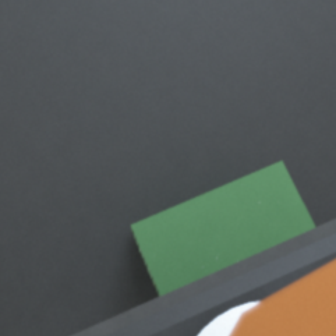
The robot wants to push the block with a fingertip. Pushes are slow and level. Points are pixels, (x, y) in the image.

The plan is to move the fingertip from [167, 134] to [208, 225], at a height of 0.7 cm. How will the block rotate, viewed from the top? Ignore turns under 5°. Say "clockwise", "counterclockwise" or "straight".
straight
